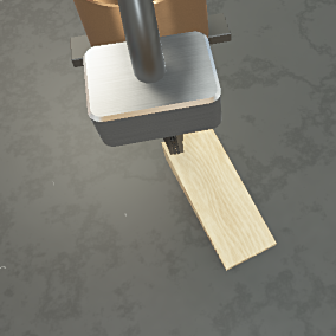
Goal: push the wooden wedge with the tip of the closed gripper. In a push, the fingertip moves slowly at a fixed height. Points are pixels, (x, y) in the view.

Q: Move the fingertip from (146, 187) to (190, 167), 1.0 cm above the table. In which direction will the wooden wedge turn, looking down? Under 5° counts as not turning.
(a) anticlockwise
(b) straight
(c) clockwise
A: c

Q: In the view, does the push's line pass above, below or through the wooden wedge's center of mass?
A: Above it

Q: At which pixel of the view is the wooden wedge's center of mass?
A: (209, 180)
